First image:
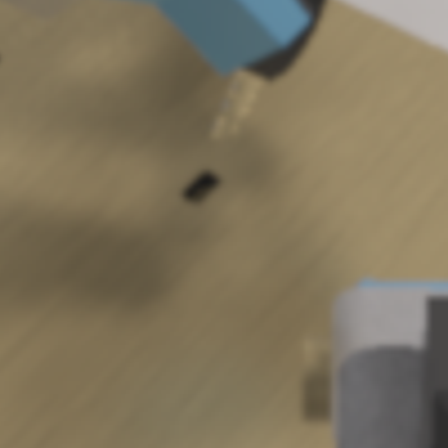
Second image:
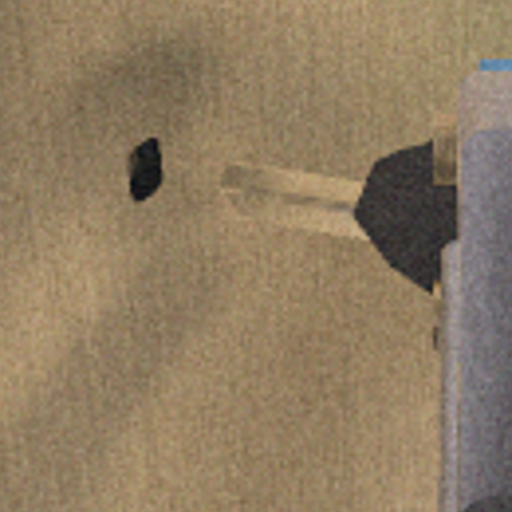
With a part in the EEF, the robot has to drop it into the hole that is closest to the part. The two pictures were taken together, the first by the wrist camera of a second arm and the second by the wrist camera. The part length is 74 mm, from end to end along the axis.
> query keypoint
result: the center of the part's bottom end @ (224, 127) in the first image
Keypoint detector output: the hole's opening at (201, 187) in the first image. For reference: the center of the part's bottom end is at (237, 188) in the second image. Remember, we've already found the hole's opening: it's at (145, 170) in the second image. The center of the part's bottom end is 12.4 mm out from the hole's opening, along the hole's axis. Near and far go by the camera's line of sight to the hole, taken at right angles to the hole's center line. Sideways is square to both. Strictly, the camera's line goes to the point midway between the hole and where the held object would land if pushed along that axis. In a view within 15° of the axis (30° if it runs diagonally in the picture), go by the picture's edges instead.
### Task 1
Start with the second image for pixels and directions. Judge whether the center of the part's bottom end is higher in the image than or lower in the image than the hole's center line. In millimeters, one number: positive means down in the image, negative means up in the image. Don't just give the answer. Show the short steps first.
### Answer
Tip at (237, 188), hole at (145, 170)
Gap along the axis ≈ 12.4 mm
Pushed straight in, it lands at (158, 132)
Its miss has a component of 38.2 px up in the image
Scale that way ≈ 10.19 px/mm
Offset = 38.2 / 10.19 = 3.7 mm
=> -3.7
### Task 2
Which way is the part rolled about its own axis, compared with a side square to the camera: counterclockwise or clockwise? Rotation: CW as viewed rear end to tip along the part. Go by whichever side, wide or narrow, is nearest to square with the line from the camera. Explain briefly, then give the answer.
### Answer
Across its tip, its midline runs from (230, 204) to (244, 173)
Square to the camera, that would run from (234, 206) to (241, 171)
So it's rolled about 24° clockwise
=> Clockwise
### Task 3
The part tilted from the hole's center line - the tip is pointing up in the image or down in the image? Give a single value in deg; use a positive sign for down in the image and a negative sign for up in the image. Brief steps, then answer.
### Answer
Tip at (237, 188)
20 mm back along its center line: (412, 220)
If it were straight, that would be at (384, 293)
The difference has a component of 76.3 px up in the image
At about 11.45 px/mm, that's 76.3 / 11.45 = 6.7 mm
Its rear end leans asin(6.7 / 20) = 20° that way, so its tip points down in the image
=> 20
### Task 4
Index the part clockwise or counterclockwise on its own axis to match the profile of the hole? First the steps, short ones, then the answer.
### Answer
Across its tip, its midline runs from (230, 204) to (244, 173)
Matched to the hole, that would run from (228, 199) to (246, 178)
So it's rolled about 24° counterclockwise
=> Clockwise
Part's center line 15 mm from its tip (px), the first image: (256, 63)
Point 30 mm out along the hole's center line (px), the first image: (199, 57)
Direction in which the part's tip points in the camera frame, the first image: [-0.37, 0.74, 0.56]
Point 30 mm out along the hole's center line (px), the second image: (350, 323)
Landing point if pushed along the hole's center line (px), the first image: (224, 179)
